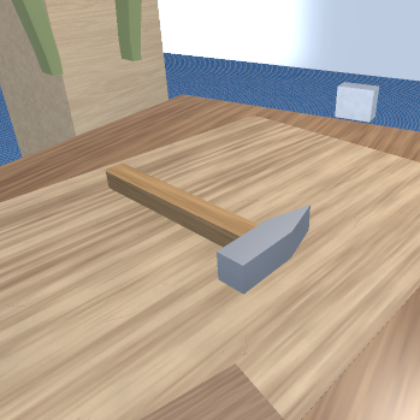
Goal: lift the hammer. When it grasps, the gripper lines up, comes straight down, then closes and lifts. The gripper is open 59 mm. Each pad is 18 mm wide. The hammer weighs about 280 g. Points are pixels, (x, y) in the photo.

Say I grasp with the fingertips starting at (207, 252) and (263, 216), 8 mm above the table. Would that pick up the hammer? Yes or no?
Yes
